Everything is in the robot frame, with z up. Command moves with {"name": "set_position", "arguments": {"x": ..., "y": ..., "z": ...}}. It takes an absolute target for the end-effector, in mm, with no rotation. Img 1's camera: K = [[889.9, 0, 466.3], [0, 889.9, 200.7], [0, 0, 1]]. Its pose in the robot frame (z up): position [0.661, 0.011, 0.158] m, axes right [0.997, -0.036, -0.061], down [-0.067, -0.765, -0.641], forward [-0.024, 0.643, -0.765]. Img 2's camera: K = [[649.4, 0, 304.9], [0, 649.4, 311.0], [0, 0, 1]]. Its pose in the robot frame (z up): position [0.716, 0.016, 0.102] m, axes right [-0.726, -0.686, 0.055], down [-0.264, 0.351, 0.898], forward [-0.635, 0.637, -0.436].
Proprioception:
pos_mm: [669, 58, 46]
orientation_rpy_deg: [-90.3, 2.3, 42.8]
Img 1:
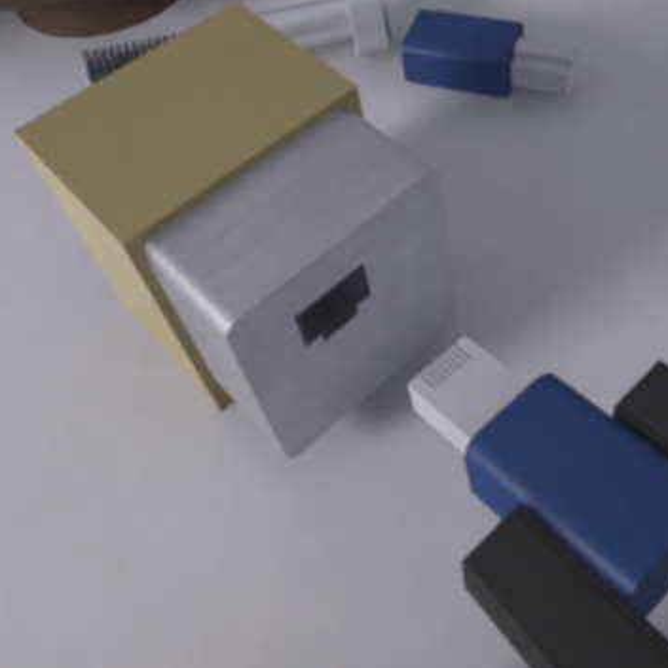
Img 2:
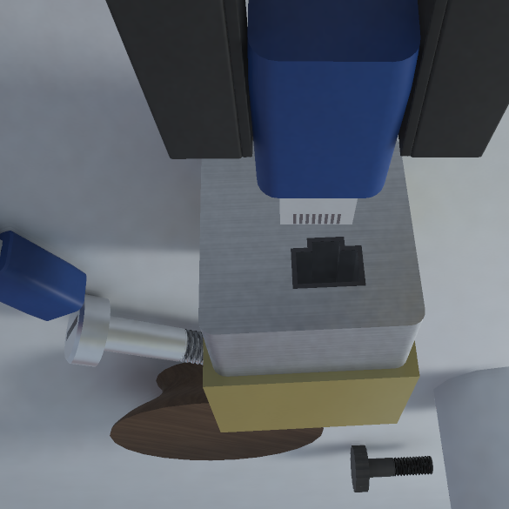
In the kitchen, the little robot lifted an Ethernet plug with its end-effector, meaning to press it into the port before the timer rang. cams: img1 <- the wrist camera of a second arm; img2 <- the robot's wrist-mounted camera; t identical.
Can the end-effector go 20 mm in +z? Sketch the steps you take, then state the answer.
Now at [669, 58, 46]
Move by [0, 0, 20]
x: 669 + 0 = 669
y: 58 + 0 = 58
z: 46 + 20 = 66
Answer: {"name": "set_position", "arguments": {"x": 669, "y": 58, "z": 66}}

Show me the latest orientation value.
[-90.3, 2.3, 42.8]
